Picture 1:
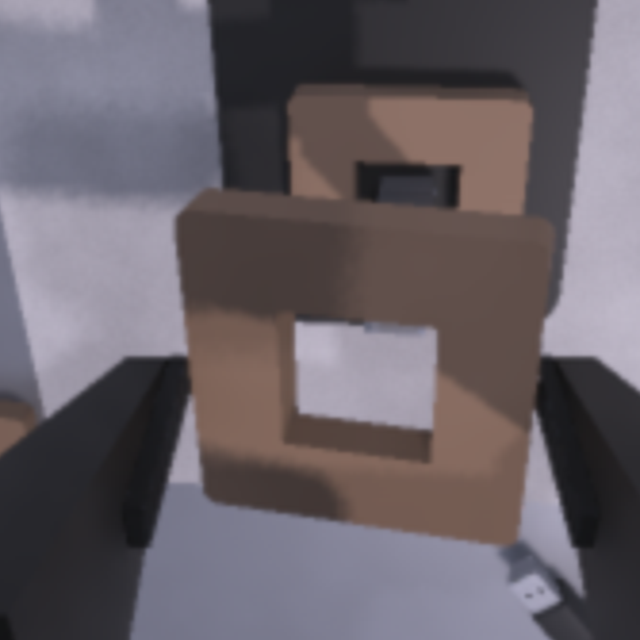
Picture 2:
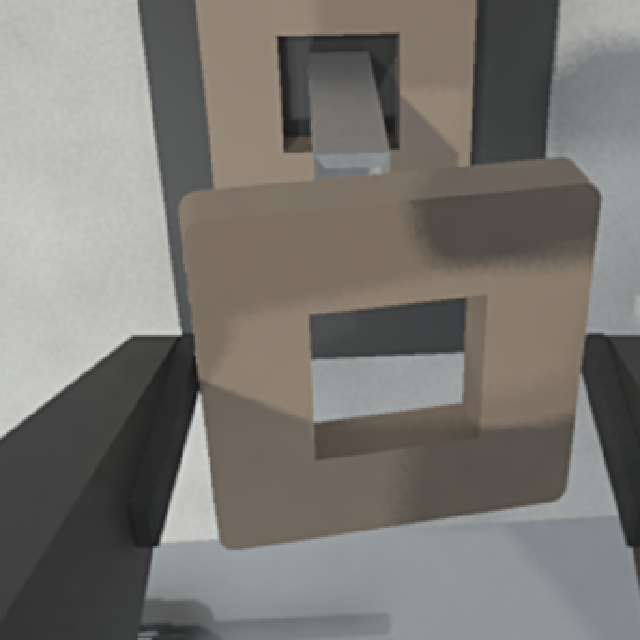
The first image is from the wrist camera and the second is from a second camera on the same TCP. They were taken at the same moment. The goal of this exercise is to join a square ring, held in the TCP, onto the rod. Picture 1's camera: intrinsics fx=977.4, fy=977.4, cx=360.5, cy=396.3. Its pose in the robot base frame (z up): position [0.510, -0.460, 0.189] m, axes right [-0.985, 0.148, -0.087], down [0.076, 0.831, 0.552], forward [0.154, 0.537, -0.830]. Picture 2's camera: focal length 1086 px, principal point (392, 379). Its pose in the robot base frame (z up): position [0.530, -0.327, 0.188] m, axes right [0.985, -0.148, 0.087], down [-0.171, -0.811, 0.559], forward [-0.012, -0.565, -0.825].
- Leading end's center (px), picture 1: (368, 359)
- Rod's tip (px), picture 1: (394, 310)
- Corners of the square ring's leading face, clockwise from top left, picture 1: (194, 185), (557, 217), (521, 513), (222, 470)
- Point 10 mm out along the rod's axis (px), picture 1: (390, 343)
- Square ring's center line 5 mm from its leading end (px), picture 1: (359, 379)
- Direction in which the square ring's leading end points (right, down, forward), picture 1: [0.22, -0.53, 0.82]
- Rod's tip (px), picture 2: (353, 193)
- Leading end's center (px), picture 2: (384, 345)
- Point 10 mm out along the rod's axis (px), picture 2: (358, 226)
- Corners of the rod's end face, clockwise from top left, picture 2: (325, 168), (380, 166), (381, 217), (327, 219)
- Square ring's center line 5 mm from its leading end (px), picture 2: (394, 368)
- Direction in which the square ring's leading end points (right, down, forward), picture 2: [-0.22, -0.55, 0.80]
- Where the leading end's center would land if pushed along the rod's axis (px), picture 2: (369, 241)
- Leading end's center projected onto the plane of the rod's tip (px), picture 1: (382, 268)

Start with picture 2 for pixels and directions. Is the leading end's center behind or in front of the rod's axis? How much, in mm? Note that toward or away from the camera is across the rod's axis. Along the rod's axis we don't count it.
Behind, 7.5 mm

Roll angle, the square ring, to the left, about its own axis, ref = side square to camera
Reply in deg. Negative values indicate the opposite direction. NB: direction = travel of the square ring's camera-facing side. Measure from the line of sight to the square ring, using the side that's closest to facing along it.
-18.4

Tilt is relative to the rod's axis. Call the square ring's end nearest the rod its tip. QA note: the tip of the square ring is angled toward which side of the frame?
Left

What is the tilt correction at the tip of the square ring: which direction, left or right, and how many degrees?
Right, 7.7°

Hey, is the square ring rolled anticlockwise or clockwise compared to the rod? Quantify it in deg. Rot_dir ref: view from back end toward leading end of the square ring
0.0°

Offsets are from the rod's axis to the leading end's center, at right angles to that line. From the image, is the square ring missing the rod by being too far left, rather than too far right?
No

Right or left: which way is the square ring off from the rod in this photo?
It's off to the right.

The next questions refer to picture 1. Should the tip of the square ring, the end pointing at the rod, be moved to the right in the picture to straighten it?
No

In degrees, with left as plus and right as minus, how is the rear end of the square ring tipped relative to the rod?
+7.8°

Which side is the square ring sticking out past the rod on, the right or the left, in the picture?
left
